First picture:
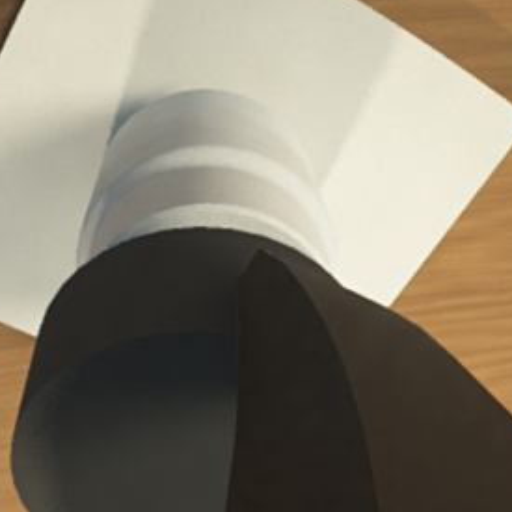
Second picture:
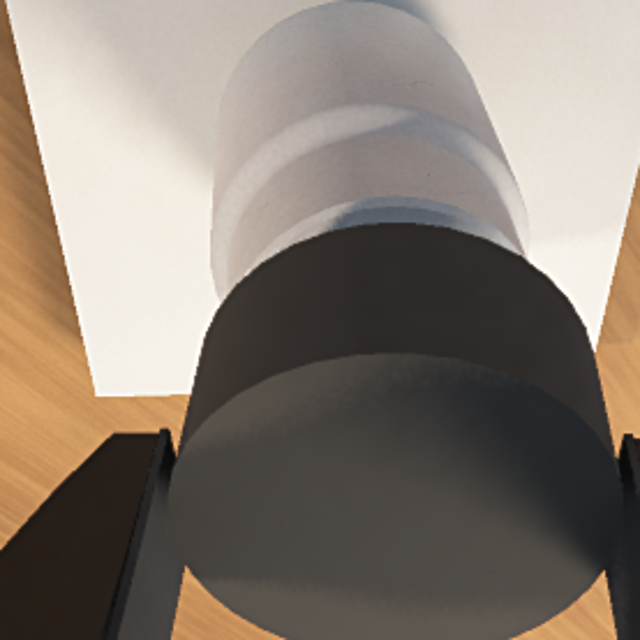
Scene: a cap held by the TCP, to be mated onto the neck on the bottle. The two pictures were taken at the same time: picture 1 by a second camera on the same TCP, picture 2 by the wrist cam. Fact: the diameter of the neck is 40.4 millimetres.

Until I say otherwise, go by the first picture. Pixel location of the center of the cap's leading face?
(202, 368)
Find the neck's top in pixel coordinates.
(209, 329)
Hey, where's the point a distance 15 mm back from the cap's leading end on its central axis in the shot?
(201, 447)
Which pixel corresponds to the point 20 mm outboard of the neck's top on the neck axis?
(211, 408)
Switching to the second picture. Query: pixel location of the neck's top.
(387, 350)
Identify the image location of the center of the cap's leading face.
(397, 398)
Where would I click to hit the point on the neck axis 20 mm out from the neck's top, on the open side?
(405, 455)
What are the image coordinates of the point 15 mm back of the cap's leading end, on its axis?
(396, 492)
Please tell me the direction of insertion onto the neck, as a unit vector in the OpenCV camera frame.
[-0.11, -0.71, 0.69]
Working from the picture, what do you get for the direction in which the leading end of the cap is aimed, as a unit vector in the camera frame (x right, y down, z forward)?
[0.01, -0.74, 0.67]
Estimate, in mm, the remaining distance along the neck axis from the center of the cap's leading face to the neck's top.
11.4 mm
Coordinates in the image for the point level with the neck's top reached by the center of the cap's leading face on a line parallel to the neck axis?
(387, 341)
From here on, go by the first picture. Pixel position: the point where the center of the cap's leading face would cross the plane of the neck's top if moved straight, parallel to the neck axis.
(201, 326)
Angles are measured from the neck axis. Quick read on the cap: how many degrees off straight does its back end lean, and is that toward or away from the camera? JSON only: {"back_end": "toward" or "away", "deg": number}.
{"back_end": "away", "deg": 7}
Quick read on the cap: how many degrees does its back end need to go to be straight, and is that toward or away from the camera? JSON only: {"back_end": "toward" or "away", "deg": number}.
{"back_end": "toward", "deg": 7}
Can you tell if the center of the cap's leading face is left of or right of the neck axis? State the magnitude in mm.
1.1 mm left
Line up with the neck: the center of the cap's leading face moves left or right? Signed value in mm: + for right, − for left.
1.1
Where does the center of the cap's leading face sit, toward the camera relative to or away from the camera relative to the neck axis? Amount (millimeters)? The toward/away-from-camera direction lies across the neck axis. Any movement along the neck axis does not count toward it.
0.5 mm toward
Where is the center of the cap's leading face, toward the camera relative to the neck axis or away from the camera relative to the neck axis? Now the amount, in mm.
0.5 mm toward
